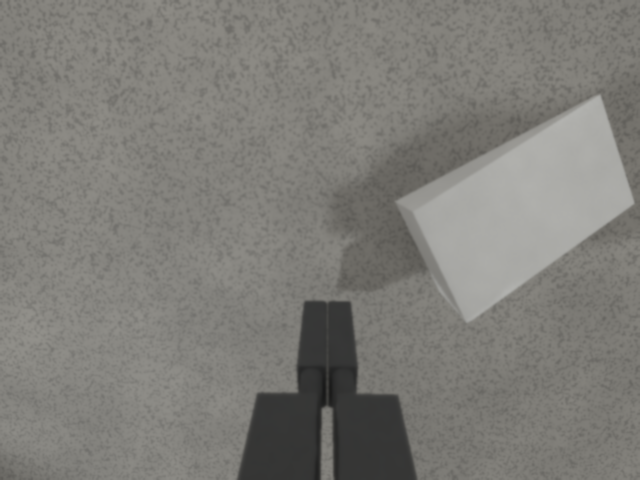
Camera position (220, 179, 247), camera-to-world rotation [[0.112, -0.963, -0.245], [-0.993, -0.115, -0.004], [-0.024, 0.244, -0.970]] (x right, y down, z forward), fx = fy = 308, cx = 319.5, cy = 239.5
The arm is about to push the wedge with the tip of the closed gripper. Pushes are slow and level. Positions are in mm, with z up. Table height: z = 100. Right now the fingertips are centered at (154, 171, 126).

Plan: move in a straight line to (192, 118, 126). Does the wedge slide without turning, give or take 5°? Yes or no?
Yes

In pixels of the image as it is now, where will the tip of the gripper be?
(469, 250)

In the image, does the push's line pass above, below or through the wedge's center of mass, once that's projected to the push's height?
Through it

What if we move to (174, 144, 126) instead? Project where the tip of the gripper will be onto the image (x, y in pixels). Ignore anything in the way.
(397, 283)
